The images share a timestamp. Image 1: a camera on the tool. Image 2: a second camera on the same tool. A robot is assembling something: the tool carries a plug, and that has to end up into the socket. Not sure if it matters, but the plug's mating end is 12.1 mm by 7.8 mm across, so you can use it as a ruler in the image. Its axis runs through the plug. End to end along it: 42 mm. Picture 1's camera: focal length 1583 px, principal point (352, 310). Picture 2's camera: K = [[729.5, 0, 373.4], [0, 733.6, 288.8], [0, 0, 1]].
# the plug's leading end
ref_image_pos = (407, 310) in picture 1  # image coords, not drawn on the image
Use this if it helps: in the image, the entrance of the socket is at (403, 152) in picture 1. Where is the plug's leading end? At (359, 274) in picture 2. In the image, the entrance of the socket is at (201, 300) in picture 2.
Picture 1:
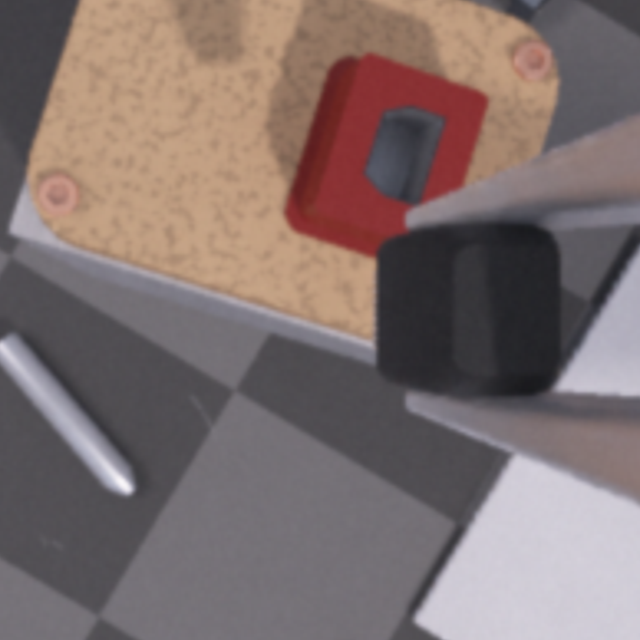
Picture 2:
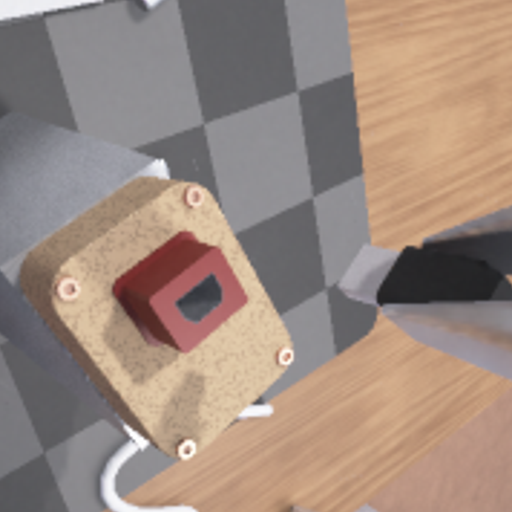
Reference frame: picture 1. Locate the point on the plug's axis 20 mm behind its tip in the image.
(449, 310)

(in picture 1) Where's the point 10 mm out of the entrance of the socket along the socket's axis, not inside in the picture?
(418, 145)

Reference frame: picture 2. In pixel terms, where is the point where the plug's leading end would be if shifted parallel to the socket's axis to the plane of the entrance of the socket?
(265, 250)

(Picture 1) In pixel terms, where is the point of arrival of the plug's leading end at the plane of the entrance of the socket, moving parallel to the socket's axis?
(348, 310)

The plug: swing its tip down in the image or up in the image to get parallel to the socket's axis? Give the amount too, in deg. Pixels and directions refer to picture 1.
0 deg

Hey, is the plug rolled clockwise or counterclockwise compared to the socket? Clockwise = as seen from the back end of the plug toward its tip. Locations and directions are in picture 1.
counterclockwise

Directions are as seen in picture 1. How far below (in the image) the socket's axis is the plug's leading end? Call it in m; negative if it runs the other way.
0.021
